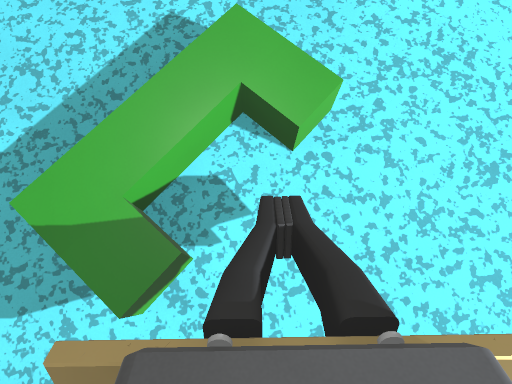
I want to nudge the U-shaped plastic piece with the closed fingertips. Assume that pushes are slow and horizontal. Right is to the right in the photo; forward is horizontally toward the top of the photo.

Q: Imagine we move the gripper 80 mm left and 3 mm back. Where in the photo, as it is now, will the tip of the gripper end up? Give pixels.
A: (64, 221)

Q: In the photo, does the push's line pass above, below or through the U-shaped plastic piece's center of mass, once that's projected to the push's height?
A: Below it

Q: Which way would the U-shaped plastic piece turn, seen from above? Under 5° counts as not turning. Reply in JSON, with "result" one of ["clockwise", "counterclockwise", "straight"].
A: {"result": "clockwise"}
